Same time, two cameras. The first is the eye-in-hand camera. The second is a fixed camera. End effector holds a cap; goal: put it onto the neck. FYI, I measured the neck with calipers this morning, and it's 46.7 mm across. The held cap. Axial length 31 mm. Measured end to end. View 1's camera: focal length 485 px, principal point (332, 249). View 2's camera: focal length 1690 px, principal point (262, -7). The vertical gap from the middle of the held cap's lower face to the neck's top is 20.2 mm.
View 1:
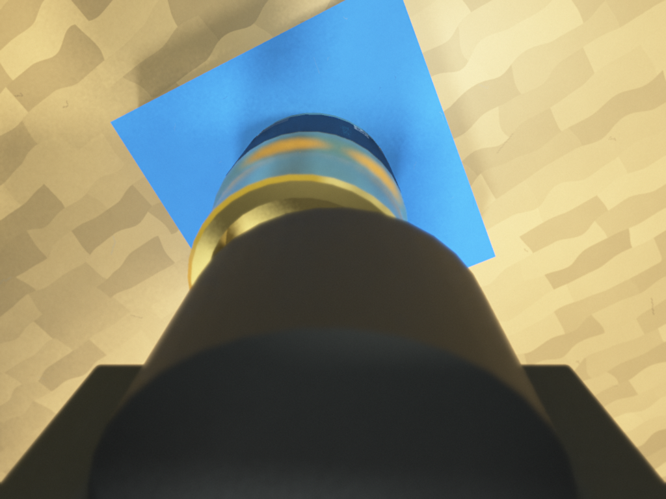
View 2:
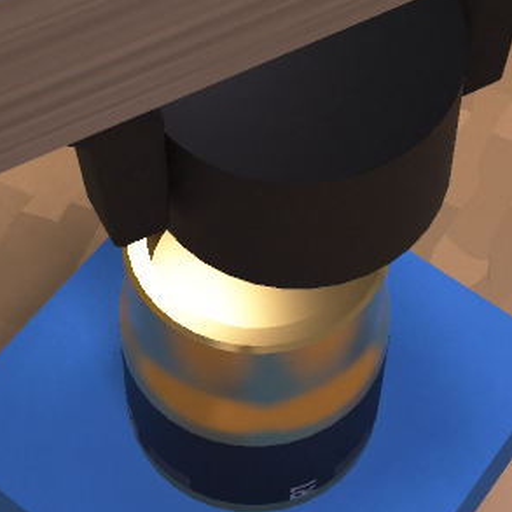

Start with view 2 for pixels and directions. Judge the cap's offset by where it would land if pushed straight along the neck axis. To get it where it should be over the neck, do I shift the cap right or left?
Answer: left
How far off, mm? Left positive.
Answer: -6.1 mm
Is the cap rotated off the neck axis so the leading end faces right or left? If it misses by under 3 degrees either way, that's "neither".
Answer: neither
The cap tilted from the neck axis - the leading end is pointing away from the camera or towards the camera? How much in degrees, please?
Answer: 1 degree away
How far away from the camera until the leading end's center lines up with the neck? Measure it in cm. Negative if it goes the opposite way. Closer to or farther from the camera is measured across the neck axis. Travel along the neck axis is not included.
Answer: -0.25
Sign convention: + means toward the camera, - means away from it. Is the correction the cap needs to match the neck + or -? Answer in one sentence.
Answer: The correction is +.
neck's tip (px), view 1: (303, 288)
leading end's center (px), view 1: (336, 353)
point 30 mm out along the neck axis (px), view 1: (291, 388)
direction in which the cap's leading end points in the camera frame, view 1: [0.03, -0.41, 0.91]
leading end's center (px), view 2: (296, 151)
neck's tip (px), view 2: (256, 227)
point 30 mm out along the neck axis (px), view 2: (259, 128)
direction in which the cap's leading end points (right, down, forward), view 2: [0.01, 0.62, 0.79]
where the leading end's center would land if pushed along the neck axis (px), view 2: (292, 216)
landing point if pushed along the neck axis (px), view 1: (335, 292)
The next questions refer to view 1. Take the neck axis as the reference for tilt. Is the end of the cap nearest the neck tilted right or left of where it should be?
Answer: right
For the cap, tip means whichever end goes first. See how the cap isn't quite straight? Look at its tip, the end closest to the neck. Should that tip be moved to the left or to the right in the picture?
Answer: Left
